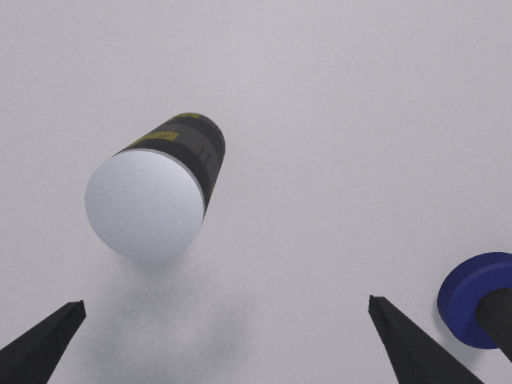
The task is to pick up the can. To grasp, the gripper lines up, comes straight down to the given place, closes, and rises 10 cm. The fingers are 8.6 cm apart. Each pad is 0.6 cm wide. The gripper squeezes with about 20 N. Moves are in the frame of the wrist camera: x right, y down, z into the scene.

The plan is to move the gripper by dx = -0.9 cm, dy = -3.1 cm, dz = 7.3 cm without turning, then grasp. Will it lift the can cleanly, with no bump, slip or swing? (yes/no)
no

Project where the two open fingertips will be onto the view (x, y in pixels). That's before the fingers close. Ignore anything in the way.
[134, 199] and [306, 196]

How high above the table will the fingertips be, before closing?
11.5 cm
